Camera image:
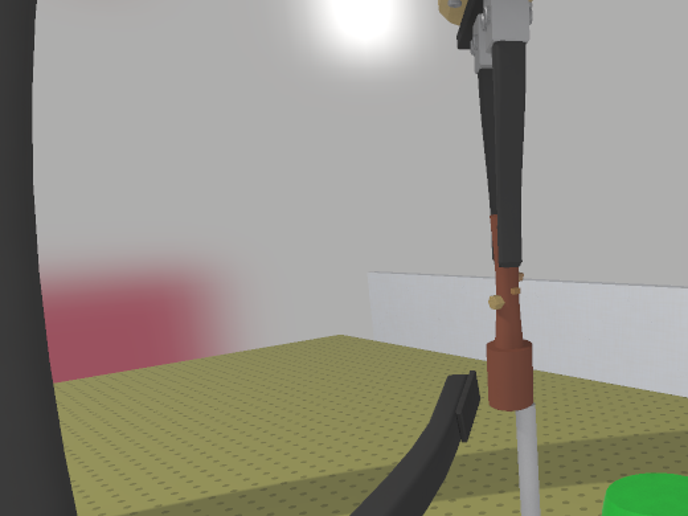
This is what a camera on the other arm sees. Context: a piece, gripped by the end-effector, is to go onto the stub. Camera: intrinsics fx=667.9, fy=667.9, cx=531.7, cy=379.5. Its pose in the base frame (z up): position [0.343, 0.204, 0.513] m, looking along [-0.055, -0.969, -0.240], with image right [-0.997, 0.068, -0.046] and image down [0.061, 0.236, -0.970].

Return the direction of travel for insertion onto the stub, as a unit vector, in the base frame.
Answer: [0.00, 0.00, -1.00]
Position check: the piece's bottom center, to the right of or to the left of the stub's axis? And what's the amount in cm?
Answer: Left, 0.6 cm
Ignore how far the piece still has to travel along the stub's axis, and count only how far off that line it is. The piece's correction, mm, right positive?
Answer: 6 mm
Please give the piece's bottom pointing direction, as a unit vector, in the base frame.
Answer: [0.02, -0.12, -0.99]
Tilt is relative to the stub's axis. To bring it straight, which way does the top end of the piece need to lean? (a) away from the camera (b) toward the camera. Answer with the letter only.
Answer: a
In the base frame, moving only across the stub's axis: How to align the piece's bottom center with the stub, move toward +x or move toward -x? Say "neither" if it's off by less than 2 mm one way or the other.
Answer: -x
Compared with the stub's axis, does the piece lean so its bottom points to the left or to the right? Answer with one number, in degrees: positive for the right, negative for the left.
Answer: -1
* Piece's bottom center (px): [511, 402]
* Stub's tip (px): [525, 404]
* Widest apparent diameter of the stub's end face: 20 px
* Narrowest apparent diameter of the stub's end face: 6 px
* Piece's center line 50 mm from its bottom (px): [507, 282]
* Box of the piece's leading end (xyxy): [488, 394, 533, 411]
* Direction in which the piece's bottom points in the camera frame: [0.02, 0.93, 0.36]
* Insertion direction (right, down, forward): [0.05, 0.97, 0.24]
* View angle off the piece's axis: 67°
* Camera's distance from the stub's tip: 27.5 cm
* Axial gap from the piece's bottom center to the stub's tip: 0.1 cm
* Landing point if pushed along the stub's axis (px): [511, 405]
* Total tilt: 7°
